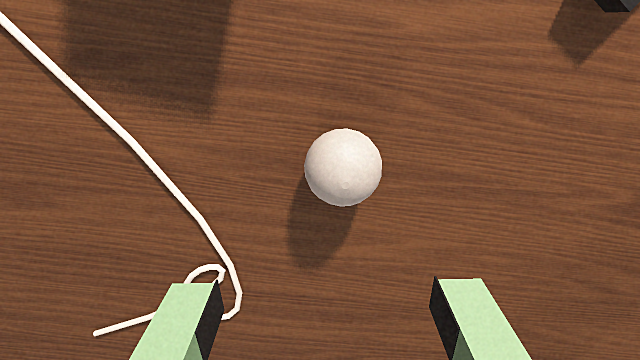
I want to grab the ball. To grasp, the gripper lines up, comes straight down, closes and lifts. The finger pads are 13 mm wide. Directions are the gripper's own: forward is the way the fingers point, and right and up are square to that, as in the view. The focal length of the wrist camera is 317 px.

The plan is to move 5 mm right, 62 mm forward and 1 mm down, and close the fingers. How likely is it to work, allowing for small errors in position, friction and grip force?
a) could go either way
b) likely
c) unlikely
a

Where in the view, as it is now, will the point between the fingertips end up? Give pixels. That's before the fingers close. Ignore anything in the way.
(334, 197)

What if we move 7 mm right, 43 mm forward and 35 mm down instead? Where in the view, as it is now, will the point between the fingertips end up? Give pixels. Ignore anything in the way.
(340, 277)

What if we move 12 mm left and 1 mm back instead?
(288, 297)

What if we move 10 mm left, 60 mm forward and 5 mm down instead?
(303, 206)

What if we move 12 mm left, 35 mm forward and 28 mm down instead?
(299, 279)

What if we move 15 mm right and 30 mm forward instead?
(361, 234)

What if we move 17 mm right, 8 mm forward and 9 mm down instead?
(373, 293)

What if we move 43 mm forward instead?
(324, 217)

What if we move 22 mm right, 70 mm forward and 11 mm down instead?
(366, 205)
